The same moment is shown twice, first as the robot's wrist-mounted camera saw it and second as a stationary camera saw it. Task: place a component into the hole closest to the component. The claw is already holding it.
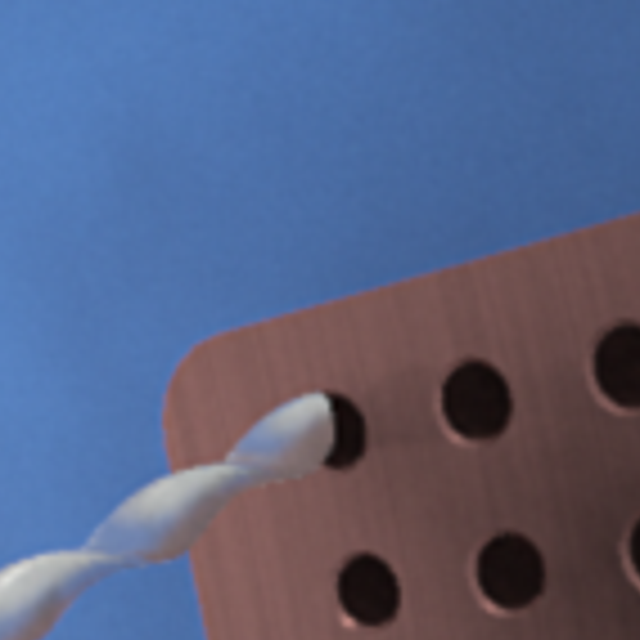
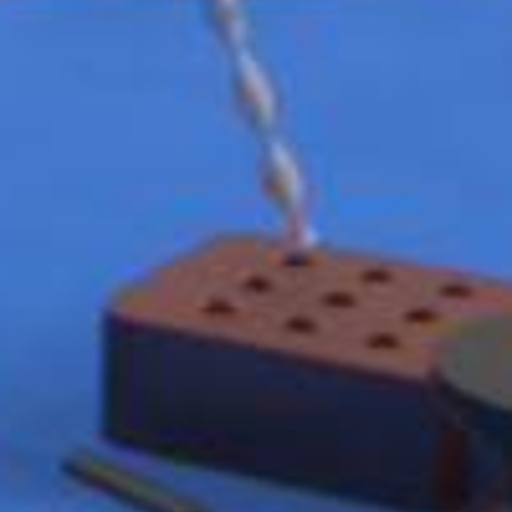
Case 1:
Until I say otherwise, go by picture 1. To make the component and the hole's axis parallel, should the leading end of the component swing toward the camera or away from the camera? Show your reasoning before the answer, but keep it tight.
Leading end at (320, 424)
30 mm back along its center line: (49, 589)
If it were straight, that would be at (96, 488)
The difference has a component of 89.8 px away from the camera
At about 10.51 px/mm, that's 89.8 / 10.51 = 8.5 mm
Its rear end leans asin(8.5 / 30) = 16° that way, so its leading end points toward the camera
So: away

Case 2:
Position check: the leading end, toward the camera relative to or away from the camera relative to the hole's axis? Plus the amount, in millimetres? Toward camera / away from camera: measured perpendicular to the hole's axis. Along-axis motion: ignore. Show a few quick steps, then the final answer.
Picture 1: leading end at (320, 424), hole at (331, 433)
Picture 2: leading end at (302, 246), hole at (296, 260)
Let g be the gap along the axis, d the offset away from picture 1's camera, and s the offset downward in picture 1
s ≈ -1.0 mm
In picture 1 it looks 0.6 mm out along the axis: 0.52 g + 0.85 d + 0.01 s = 0.6
In picture 2 it looks 2.2 mm out along the axis: 0.95 g + 0.11 d - 0.3 s = 2.2
Solving: g = 2.1 mm, d = -0.5 mm
So: toward, 0.5 mm

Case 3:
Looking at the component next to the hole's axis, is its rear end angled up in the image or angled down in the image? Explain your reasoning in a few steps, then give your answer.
Leading end at (320, 424)
30 mm back along its center line: (49, 589)
If it were straight, that would be at (96, 488)
The difference has a component of 86.8 px down in the image
At about 14.25 px/mm, that's 86.8 / 14.25 = 6.1 mm
Its rear end leans asin(6.1 / 30) = 12° that way, so its leading end points up in the image
So: down
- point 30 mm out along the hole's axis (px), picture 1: (113, 498)
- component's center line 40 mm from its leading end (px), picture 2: (224, 23)
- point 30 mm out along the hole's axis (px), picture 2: (303, 80)
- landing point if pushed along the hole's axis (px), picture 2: (301, 258)
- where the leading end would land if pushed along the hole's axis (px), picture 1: (332, 420)
